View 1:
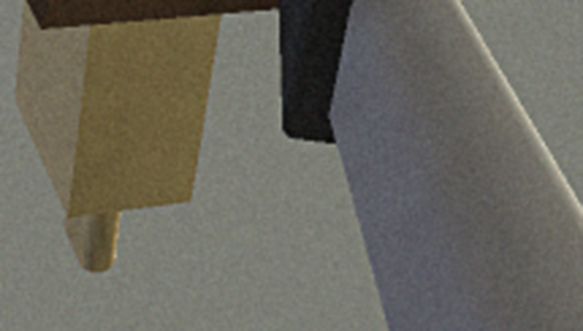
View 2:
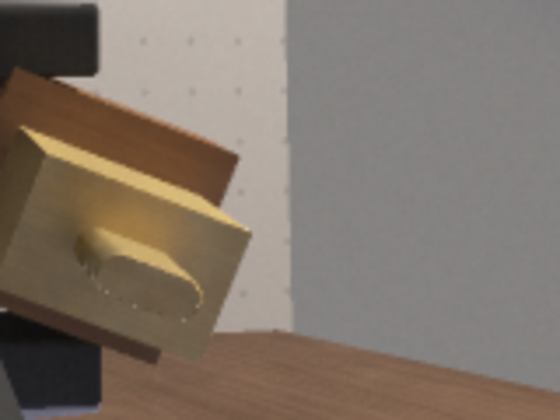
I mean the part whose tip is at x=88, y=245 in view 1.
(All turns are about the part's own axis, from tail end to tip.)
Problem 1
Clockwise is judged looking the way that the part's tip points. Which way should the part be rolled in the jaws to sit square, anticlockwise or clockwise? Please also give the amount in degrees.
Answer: clockwise, 22.3 degrees
